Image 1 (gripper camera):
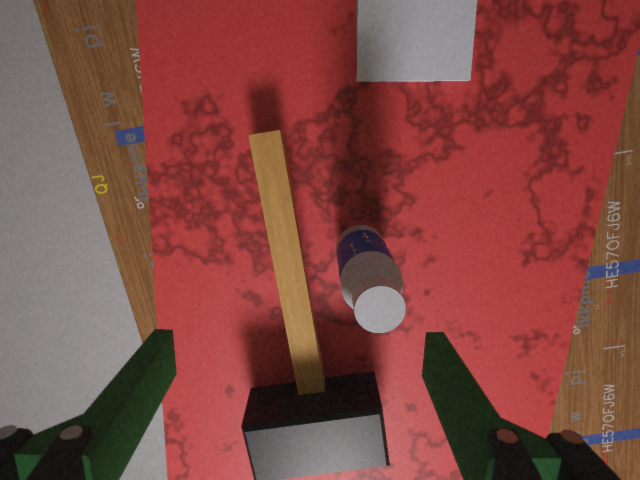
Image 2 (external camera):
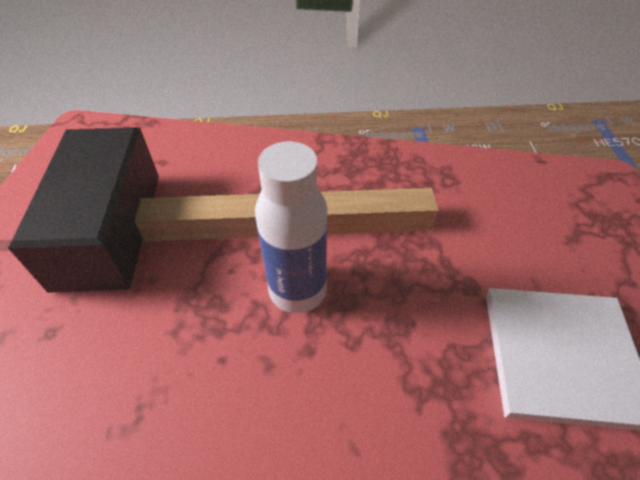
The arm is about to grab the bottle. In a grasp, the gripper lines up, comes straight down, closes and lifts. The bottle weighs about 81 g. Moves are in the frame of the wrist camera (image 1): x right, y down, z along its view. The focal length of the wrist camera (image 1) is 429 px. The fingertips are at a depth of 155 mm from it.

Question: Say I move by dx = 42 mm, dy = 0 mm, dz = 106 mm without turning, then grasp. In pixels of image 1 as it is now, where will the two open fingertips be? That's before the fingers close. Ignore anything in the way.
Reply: (302, 307) and (450, 308)

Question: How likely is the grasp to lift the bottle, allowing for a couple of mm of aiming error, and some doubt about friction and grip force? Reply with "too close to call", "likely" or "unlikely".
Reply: too close to call
